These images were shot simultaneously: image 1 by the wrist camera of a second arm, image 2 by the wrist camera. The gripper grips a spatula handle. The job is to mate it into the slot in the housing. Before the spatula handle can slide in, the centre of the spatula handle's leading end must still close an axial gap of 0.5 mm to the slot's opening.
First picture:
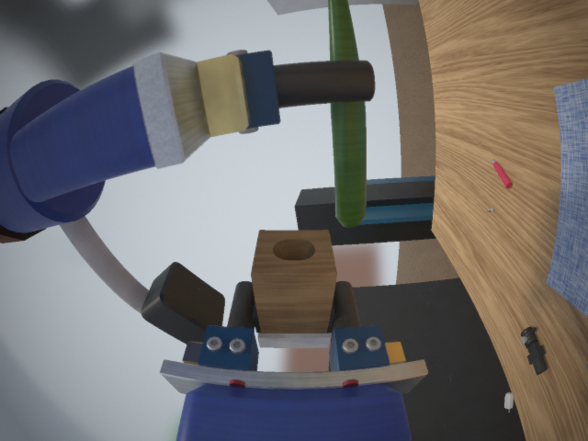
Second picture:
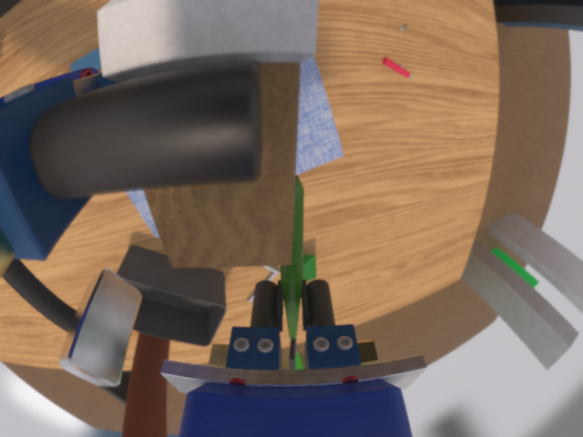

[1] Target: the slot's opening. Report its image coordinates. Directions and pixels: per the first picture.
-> [294, 249]
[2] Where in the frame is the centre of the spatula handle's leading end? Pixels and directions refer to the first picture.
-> [350, 223]
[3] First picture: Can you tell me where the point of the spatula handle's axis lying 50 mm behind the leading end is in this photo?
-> [347, 94]
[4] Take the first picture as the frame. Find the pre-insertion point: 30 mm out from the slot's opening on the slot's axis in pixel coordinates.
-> [294, 167]
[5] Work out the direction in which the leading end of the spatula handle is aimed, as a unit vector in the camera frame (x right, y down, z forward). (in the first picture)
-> [0.11, 0.85, 0.51]
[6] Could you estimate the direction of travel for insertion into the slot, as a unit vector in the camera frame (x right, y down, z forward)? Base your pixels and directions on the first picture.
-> [0.00, 0.84, 0.55]
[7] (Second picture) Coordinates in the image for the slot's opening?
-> [234, 224]
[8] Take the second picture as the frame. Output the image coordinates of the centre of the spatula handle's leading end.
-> [290, 178]
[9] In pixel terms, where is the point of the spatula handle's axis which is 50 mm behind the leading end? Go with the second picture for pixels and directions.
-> [292, 287]
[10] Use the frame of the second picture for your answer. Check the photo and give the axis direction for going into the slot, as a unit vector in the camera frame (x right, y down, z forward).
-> [0.03, -0.79, -0.61]
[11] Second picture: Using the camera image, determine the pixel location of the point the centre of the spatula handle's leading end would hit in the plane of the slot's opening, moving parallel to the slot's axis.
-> [290, 176]
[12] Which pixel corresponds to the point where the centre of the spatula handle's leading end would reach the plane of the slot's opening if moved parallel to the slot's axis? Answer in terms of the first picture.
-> [350, 224]
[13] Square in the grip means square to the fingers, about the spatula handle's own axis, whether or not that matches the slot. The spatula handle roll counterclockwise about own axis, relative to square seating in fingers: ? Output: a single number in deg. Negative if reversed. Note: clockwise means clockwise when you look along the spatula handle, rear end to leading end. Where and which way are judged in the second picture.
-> 4
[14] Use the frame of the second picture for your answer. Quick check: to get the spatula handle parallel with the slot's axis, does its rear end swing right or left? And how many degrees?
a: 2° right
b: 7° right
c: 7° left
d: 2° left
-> d
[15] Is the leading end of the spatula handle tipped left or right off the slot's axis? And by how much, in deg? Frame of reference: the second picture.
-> Left, 2°
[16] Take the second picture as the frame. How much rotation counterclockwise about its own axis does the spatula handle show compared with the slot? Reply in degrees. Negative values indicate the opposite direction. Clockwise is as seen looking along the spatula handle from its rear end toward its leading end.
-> 9
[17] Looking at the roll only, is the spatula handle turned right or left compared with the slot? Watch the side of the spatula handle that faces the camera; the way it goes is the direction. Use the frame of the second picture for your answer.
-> Left
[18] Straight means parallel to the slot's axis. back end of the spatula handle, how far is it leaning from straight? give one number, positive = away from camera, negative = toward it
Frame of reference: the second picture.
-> -6°
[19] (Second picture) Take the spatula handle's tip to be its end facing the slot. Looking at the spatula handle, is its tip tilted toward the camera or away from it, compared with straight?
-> away
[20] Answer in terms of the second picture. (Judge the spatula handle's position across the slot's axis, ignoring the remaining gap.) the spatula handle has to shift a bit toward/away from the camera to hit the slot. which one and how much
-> toward, 22.8 mm
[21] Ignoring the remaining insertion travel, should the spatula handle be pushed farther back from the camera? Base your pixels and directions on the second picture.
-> No.
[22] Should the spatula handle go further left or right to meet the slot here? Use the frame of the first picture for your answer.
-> left
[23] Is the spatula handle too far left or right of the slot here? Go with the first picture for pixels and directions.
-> right
